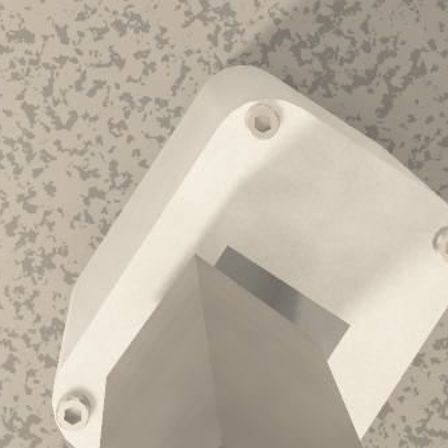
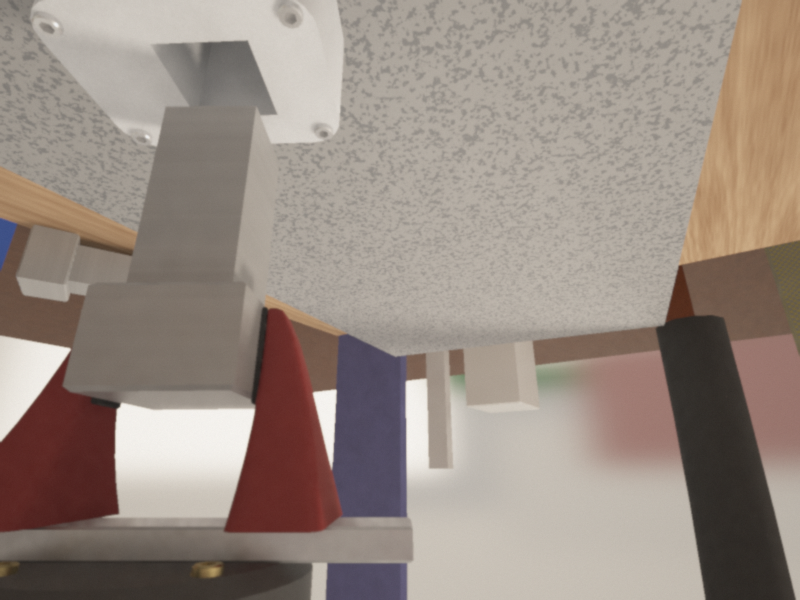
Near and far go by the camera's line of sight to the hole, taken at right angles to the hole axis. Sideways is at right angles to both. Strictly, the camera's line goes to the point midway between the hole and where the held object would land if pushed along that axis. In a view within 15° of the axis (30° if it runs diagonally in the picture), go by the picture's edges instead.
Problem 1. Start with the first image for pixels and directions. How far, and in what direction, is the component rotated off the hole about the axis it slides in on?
2.4 degrees clockwise
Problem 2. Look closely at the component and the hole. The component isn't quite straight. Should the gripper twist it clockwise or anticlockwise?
anticlockwise
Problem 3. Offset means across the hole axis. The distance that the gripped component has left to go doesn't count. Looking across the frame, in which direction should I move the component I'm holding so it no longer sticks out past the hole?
To the right.
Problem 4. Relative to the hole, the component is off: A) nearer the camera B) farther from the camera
A
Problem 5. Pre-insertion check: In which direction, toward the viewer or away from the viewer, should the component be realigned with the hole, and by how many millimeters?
Away from the viewer, 6 mm
